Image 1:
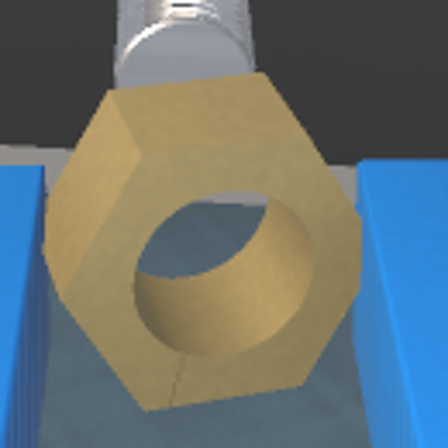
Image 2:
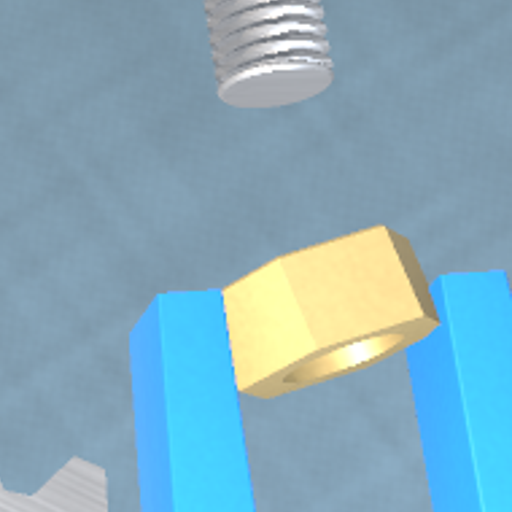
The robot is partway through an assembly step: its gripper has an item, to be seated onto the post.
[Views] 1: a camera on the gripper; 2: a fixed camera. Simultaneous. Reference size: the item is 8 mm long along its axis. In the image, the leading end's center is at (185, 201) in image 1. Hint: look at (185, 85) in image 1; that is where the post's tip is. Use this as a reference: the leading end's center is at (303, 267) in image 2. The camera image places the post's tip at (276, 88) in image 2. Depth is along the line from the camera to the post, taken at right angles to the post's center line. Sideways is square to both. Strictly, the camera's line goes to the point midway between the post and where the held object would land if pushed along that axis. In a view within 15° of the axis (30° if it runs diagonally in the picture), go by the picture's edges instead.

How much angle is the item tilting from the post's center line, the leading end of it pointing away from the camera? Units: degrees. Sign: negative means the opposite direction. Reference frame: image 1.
-2
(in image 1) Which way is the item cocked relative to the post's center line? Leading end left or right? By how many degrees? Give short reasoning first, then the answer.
Leading end at (185, 201)
10 mm back along its center line: (232, 289)
If it were straight, that would be at (187, 288)
The difference has a component of 45.1 px right
At about 18.41 px/mm, that's 45.1 / 18.41 = 2.4 mm
Its back end leans asin(2.4 / 10) = 14° that way, so its leading end points left
Answer: left, 14°
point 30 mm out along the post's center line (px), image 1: (190, 321)
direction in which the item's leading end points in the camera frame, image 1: [-0.27, -0.32, 0.91]
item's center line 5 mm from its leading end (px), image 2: (326, 321)
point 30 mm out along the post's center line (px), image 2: (329, 417)
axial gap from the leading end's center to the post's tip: 16.6 mm
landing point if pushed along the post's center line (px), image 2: (274, 88)
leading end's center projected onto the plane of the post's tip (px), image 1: (183, 86)
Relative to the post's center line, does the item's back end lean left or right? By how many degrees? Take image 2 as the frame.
right, 13°
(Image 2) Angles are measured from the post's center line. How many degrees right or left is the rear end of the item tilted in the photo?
13° right.
